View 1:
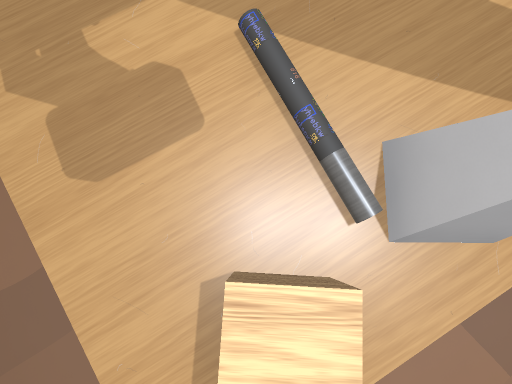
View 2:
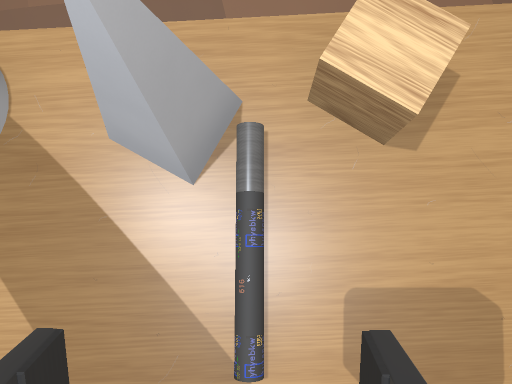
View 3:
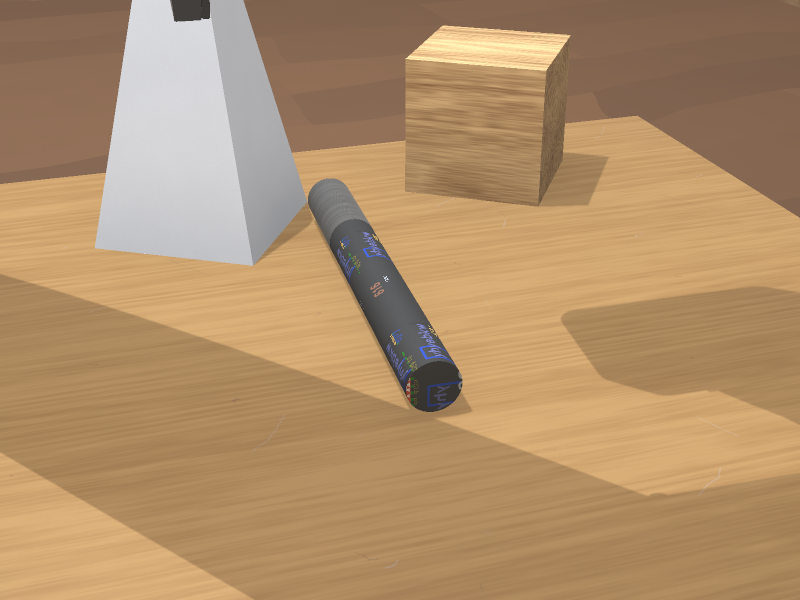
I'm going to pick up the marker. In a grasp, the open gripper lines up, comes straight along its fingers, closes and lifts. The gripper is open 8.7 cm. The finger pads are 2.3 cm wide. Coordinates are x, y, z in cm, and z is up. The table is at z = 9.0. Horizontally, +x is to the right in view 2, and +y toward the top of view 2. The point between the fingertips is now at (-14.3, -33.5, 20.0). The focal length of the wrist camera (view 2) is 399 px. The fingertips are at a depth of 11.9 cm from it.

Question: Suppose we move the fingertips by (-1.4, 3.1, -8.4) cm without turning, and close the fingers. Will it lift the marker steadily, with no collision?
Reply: No.

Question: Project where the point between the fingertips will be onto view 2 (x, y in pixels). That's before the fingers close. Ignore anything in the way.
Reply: (207, 255)
